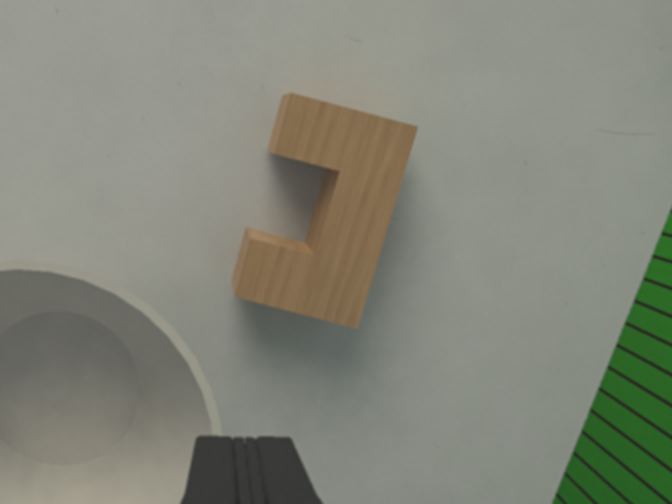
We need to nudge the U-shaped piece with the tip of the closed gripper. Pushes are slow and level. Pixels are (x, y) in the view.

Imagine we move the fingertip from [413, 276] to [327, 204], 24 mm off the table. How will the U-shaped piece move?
It slides along with almost no turn.
